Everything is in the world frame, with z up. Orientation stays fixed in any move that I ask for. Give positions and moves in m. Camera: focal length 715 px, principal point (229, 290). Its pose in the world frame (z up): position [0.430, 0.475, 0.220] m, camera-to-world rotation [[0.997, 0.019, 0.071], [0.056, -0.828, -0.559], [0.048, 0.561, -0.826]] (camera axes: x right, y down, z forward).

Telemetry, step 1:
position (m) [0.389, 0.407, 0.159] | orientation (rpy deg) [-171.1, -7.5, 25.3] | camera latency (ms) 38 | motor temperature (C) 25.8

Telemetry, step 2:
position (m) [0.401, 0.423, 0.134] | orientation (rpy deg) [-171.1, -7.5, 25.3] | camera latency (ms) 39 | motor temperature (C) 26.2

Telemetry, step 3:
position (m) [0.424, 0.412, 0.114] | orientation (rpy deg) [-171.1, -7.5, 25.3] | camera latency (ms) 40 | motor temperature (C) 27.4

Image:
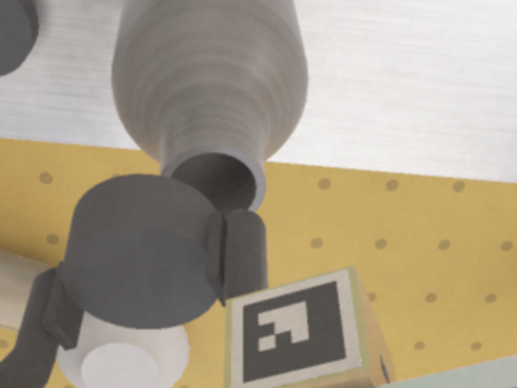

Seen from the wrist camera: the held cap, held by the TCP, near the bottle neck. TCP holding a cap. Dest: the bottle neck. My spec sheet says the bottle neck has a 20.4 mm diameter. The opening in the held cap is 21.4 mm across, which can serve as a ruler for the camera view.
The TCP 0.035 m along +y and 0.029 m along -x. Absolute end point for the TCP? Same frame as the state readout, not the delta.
[0.395, 0.447, 0.114]
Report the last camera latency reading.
40 ms
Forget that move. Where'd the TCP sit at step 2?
[0.401, 0.423, 0.134]
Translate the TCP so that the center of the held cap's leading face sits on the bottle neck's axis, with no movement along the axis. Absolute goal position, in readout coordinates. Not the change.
[0.436, 0.411, 0.114]
